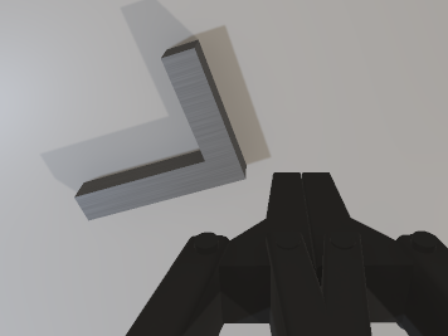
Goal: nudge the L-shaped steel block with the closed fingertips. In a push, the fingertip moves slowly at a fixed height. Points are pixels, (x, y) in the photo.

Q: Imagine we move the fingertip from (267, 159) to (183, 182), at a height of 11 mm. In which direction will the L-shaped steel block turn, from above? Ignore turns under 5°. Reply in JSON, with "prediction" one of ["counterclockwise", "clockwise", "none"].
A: {"prediction": "clockwise"}
